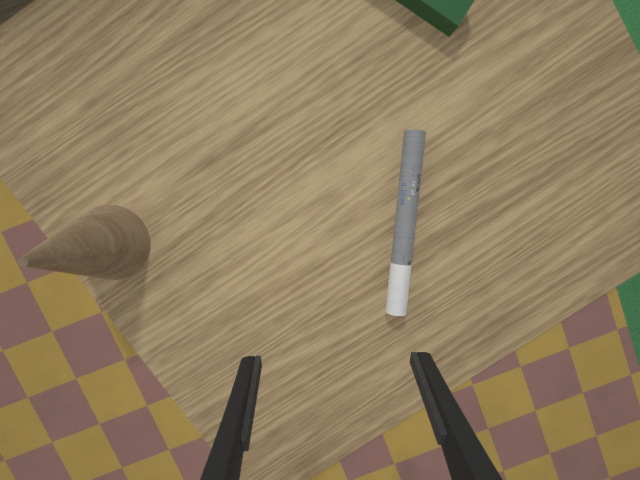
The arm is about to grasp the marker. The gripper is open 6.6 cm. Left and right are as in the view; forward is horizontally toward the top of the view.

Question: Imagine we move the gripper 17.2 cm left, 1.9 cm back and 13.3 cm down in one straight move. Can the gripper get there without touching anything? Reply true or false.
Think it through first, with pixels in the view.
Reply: Path of the gripper's tip: [336, 358] to [117, 308]
Height above the table: 12.5 cm to -0.9 cm
After 20.3 cm, a finger hits the table at [83, 314].
Answer: false

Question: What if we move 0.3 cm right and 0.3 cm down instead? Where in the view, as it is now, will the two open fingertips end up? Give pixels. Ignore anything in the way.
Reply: [268, 357] and [414, 353]

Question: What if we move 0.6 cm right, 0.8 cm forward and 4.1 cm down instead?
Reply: [282, 312] and [400, 309]
